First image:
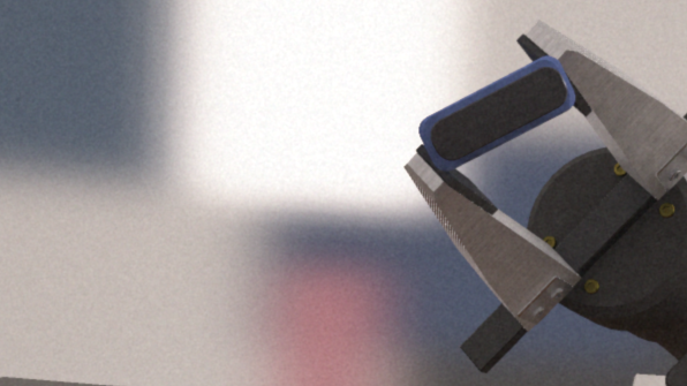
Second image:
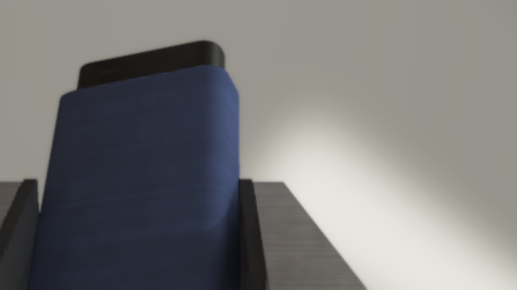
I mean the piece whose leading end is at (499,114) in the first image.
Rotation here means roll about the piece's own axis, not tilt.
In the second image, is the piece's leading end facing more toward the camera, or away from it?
Away
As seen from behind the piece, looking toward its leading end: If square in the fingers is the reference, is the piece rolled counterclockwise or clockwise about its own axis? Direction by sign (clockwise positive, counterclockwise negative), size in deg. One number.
-20
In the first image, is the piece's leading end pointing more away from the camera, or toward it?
Toward
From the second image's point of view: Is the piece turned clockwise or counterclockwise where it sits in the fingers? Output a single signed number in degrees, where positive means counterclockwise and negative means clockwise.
+20
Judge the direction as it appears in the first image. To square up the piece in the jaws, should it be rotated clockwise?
No
